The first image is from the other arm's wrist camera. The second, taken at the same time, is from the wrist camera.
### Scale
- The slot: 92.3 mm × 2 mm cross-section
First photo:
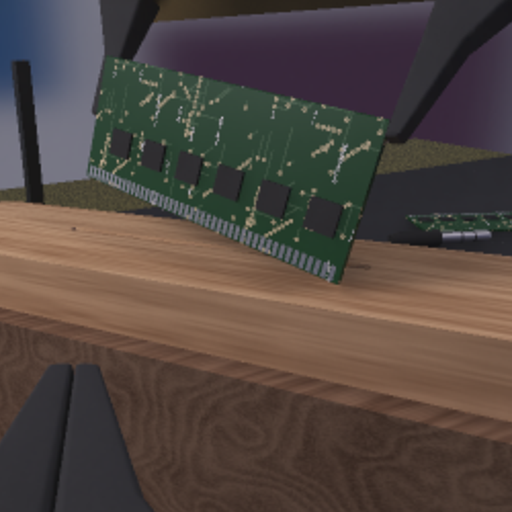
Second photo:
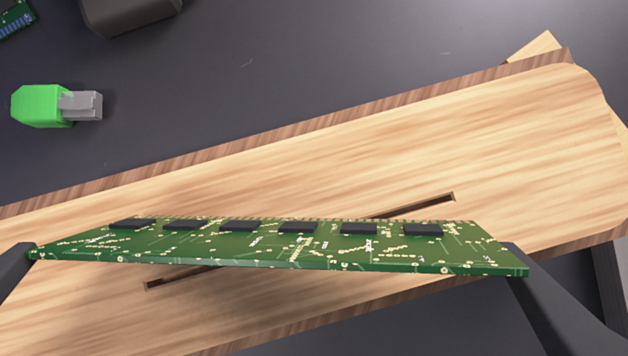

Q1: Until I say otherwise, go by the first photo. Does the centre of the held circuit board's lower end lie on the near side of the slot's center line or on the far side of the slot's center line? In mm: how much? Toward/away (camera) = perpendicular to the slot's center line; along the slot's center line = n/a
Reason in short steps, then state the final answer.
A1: Leading end at (191, 221), slot at (202, 245)
Gap along the axis ≈ 9.0 mm
Pushed straight in, it lands at (192, 251)
Its miss has a component of 6.5 px to the near side
Scale that way ≈ 1.12 px/mm
Offset = 6.5 / 1.12 = 5.8 mm
So: 5.8 mm to the near side
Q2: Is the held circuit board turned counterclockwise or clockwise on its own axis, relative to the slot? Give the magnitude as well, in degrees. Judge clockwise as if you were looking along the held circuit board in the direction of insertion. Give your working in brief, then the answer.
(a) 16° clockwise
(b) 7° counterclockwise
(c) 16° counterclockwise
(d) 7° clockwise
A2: Across its leading end, its midline runs from (92, 178) to (329, 281)
Matched to the slot, that would run from (66, 179) to (347, 272)
So it's rolled about 16° clockwise
So: a
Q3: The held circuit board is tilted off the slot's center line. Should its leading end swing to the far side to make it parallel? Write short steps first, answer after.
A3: If it were straight, the held circuit board would be seen about 74° from end-on
It's seen about 76° from end-on
Its rear end leans 76 - 74 = 2° to the far side, so its leading end points to the near side
So: yes
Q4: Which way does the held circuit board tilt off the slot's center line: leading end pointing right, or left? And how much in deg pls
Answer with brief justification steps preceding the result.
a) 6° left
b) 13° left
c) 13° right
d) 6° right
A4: Leading end at (191, 221)
30 mm back along its center line: (216, 111)
If it were straight, that would be at (189, 109)
The difference has a component of 27.2 px right
At about 3.86 px/mm, that's 27.2 / 3.86 = 7.0 mm
Its rear end leans asin(7.0 / 30) = 13° that way, so its leading end points left
So: b
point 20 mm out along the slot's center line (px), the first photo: (201, 177)
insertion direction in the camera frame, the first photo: [0.05, 0.94, 0.35]
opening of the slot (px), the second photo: (300, 241)
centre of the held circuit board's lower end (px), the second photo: (293, 220)
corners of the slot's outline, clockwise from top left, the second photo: (151, 280), (445, 195), (447, 202), (153, 287)
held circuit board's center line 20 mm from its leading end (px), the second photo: (275, 238)
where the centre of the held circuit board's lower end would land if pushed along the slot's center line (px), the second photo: (294, 219)
